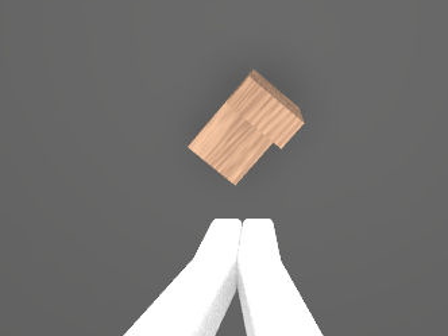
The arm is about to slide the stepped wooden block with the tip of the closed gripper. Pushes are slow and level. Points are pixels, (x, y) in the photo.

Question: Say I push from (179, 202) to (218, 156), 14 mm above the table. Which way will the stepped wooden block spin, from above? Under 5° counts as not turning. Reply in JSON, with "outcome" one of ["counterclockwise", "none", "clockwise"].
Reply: {"outcome": "none"}
